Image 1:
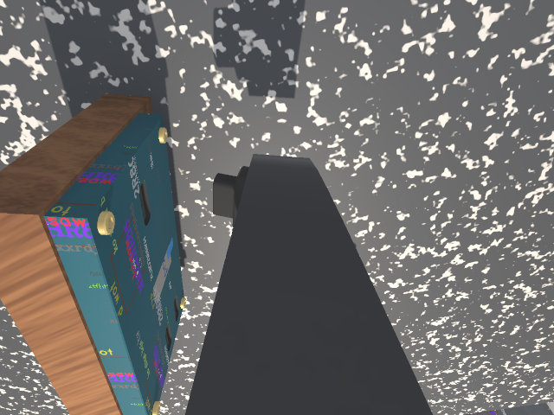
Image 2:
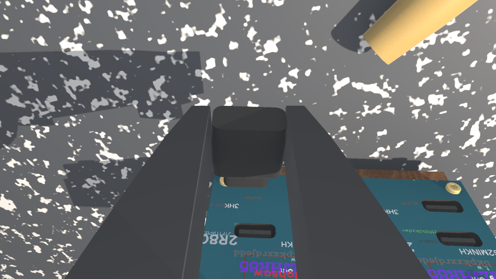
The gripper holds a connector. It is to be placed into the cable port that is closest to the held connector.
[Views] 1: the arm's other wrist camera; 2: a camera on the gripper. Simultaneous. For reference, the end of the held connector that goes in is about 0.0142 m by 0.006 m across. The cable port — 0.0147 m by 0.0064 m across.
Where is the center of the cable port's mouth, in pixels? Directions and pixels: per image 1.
[145, 204]

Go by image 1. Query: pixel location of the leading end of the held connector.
[215, 194]

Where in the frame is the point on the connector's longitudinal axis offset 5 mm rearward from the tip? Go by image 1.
[230, 197]

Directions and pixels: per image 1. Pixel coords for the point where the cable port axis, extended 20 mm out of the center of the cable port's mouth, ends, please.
[209, 207]

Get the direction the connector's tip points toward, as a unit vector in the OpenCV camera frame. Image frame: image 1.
[-0.98, -0.19, 0.04]

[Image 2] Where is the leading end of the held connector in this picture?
[245, 180]

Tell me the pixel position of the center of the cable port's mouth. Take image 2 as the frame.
[255, 230]

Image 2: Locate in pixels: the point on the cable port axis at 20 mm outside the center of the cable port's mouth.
[255, 189]

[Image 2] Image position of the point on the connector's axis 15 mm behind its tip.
[247, 149]

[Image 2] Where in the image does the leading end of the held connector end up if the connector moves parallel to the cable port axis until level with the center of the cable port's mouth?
[245, 223]

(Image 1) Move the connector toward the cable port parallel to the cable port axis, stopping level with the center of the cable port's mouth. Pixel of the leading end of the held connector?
[146, 190]

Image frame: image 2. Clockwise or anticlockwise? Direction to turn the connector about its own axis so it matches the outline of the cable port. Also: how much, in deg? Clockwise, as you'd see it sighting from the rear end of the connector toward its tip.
3° clockwise

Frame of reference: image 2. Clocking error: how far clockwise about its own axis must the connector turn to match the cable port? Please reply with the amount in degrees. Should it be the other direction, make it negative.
3

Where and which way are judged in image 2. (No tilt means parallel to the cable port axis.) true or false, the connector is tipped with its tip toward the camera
false

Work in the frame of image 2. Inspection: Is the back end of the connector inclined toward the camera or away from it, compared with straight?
The back end is inclined 10° toward the camera.

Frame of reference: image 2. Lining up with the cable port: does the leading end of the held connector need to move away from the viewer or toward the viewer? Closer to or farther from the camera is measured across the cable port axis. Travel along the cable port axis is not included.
toward

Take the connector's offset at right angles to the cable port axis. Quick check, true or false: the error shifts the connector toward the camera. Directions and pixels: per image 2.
False

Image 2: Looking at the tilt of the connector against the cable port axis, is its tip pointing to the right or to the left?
left
